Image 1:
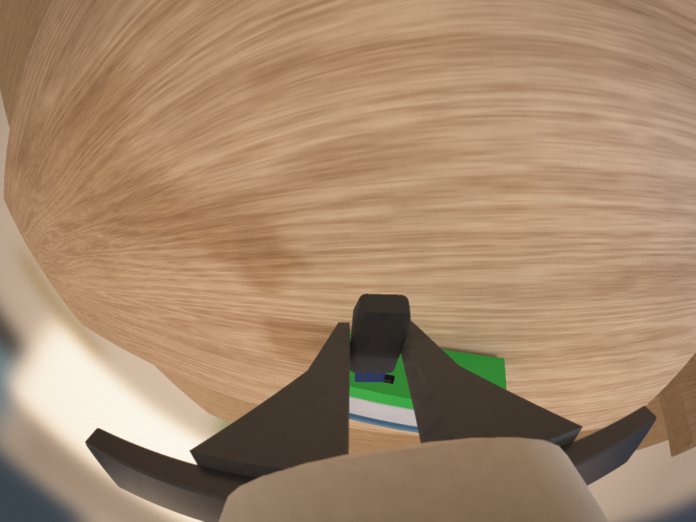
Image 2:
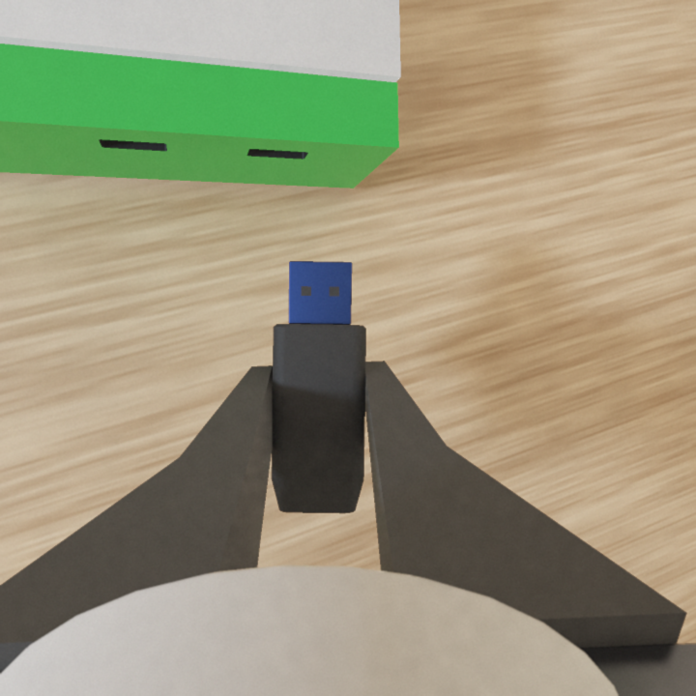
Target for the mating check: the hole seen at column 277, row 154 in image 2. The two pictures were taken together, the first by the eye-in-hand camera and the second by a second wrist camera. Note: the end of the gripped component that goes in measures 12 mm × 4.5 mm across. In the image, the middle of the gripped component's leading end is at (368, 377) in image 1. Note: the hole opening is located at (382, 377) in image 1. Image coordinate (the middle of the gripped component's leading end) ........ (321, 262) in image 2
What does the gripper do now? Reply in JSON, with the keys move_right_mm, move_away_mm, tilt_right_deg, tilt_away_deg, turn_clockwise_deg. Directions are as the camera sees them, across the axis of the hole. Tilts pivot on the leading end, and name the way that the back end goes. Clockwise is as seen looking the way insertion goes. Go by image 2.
{"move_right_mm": -8.2, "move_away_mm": 13.2, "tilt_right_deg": 2, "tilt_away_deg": 0, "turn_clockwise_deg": 15}
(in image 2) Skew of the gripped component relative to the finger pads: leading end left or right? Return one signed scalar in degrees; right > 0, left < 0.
3.3
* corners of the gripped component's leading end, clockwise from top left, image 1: (354, 372), (382, 373), (383, 382), (354, 382)
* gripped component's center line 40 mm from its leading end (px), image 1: (381, 319)
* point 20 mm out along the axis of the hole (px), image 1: (386, 358)
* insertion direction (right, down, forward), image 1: [0.00, 0.78, 0.63]
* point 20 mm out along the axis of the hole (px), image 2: (280, 247)
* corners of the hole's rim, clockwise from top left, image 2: (249, 148), (309, 152), (304, 159), (246, 156)
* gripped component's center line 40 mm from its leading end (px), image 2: (318, 468)
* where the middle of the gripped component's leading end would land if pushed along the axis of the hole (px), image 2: (317, 132)
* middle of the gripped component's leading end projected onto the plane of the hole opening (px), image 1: (365, 399)
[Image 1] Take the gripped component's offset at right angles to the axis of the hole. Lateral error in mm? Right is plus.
-6.3 mm
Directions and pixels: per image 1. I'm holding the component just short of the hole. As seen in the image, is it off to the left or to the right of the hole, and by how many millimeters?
To the left, 6.3 mm
